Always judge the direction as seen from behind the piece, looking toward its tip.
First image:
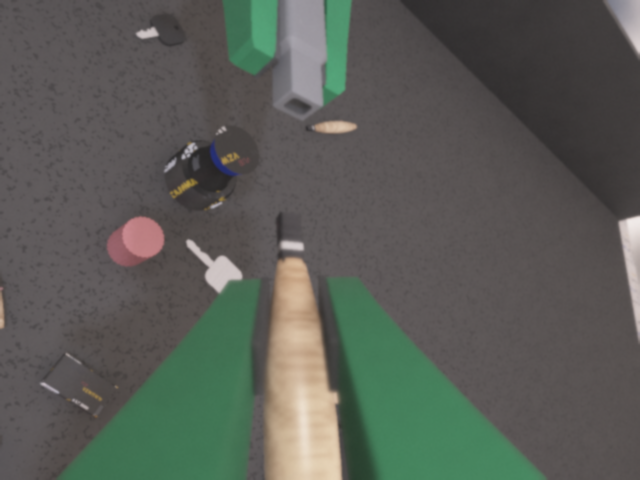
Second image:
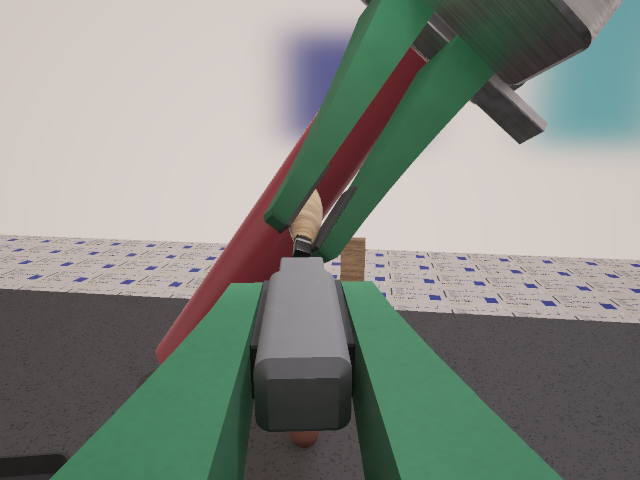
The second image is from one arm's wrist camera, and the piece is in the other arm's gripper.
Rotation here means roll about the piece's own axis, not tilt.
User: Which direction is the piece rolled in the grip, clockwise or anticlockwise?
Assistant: Clockwise
